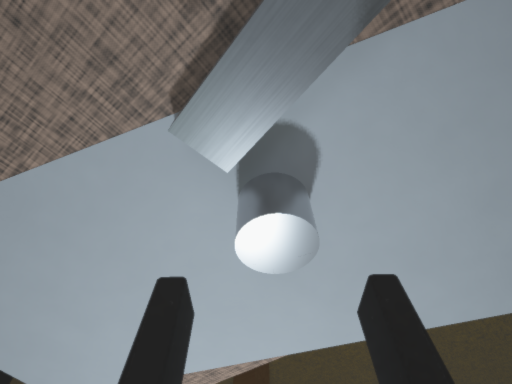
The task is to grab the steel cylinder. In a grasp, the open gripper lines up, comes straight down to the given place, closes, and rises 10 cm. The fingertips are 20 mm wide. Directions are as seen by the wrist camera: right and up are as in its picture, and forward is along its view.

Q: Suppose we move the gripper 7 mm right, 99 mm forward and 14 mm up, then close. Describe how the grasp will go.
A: It's held firmly, and lifts cleanly.

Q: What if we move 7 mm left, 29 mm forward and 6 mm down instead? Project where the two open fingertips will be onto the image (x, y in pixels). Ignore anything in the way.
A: [189, 286] and [323, 285]

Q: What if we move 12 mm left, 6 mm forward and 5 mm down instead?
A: [164, 303] and [325, 301]
